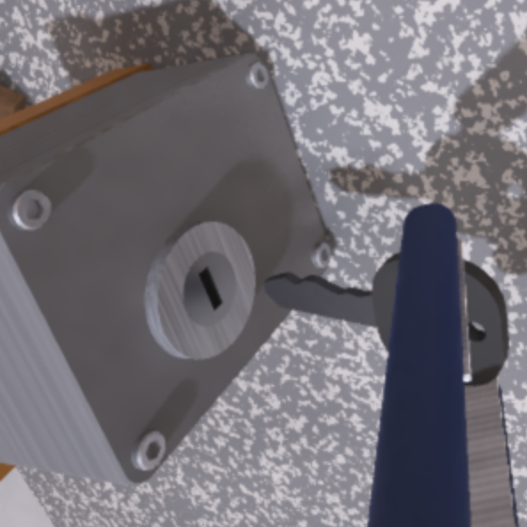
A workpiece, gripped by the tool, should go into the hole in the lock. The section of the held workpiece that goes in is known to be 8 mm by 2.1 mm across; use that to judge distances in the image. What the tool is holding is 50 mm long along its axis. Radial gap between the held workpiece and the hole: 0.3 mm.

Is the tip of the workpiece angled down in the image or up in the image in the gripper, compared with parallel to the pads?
up
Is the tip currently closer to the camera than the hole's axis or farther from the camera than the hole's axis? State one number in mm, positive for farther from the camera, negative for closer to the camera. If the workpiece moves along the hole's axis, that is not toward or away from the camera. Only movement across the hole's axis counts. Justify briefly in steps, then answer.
Tip at [267, 284], hole at [210, 288]
Gap along the axis ≈ 7.9 mm
Pushed straight in, it lands at [237, 284]
Its miss has a component of 26.1 px farther from the camera
Scale that way ≈ 3.56 px/mm
Offset = 26.1 / 3.56 = 7.3 mm
=> 7.3
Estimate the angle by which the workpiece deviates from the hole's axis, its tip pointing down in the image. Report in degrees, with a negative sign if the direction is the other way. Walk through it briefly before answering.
Tip at [267, 284]
50 mm back along its center line: [504, 331]
If it were straight, that would be at [501, 285]
The difference has a component of 46.9 px down in the image
At about 6.16 px/mm, that's 46.9 / 6.16 = 7.6 mm
Its tail end leans asin(7.6 / 50) = 9° that way, so its tip points up in the image
=> -9
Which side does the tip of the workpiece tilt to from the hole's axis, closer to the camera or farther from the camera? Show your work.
If it were straight, the workpiece would be seen about 50° from end-on
It's seen about 54° from end-on
Its tail end leans 54 - 50 = 4° farther from the camera, so its tip points closer to the camera
=> closer
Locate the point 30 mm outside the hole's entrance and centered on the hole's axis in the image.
[338, 289]
